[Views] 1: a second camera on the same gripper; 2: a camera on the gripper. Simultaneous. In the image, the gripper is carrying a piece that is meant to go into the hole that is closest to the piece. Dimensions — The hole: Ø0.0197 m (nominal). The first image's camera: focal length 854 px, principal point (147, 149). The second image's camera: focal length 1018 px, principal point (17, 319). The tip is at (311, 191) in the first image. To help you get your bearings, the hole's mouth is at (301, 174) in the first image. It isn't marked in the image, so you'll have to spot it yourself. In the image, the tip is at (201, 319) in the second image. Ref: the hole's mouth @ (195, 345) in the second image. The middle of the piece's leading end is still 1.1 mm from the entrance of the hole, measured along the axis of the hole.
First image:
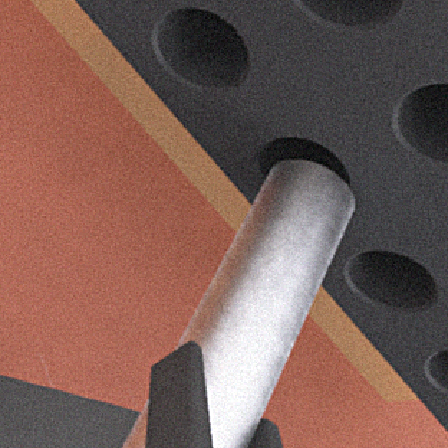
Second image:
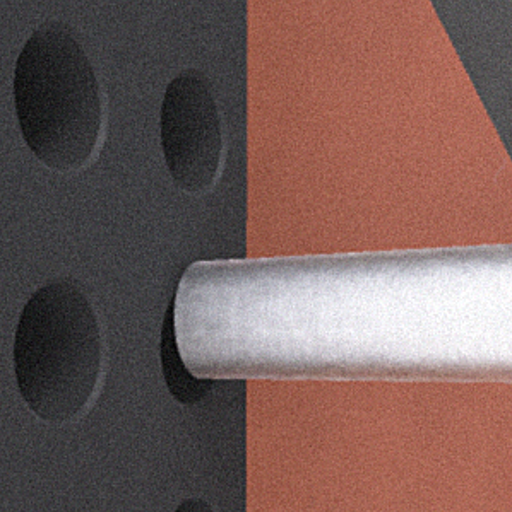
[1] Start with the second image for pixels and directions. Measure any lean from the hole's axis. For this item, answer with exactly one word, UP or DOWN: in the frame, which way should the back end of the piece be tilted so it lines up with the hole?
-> DOWN
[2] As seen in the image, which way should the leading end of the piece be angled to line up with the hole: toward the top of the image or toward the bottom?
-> top
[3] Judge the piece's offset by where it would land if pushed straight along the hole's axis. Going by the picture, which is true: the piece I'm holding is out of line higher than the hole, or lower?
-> higher
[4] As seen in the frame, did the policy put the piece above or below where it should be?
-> Above
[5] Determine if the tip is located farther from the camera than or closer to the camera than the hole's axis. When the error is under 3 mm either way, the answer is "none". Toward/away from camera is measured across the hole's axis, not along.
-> none
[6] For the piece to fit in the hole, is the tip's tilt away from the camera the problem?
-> No
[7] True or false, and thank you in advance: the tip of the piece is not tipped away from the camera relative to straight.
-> True
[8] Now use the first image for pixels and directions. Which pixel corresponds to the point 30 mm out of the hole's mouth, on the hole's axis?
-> (253, 280)
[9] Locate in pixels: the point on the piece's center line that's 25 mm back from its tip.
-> (266, 282)
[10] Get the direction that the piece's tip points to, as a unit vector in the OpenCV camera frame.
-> [0.46, -0.70, 0.55]
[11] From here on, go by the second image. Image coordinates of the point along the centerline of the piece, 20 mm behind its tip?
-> (320, 317)
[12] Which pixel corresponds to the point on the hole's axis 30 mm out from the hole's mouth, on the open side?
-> (373, 350)
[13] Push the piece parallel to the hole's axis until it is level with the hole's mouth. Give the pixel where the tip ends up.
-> (195, 319)
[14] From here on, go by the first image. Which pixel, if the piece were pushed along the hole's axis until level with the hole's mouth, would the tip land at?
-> (312, 187)
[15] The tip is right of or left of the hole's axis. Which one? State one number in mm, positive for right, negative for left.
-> +3.4
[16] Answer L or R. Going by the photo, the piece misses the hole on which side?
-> R
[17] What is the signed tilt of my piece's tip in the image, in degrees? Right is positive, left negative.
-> 2°
